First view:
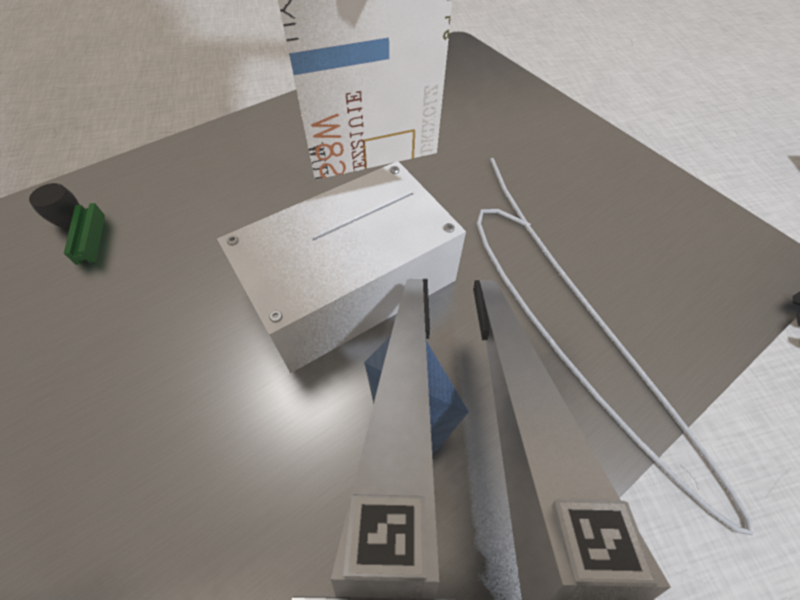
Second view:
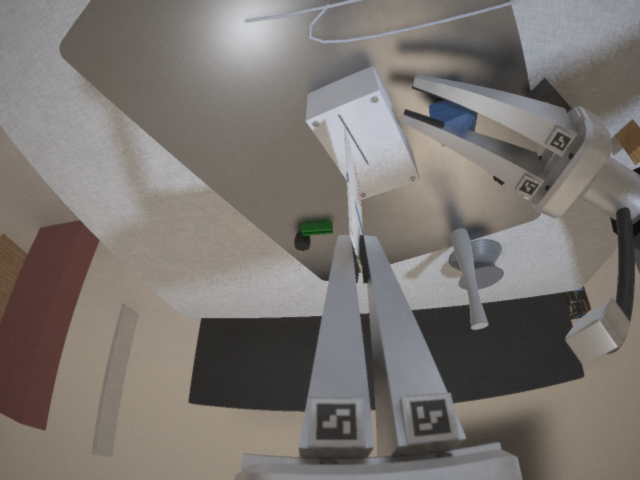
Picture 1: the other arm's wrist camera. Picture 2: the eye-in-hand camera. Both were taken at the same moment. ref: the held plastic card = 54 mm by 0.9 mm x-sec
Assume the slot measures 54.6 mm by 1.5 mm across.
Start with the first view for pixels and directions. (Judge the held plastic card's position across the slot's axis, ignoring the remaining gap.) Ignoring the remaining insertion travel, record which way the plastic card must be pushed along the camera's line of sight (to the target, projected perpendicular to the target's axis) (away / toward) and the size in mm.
Toward, 3.6 mm

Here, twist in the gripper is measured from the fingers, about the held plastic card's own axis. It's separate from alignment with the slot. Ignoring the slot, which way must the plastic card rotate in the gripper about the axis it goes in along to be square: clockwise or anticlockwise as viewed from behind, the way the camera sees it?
clockwise

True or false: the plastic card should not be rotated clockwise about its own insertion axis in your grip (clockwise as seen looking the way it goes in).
False

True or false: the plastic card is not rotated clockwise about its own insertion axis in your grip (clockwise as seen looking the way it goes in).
True

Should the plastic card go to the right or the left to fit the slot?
It should go to the left.

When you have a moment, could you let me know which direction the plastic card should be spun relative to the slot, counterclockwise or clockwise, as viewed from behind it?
Counterclockwise
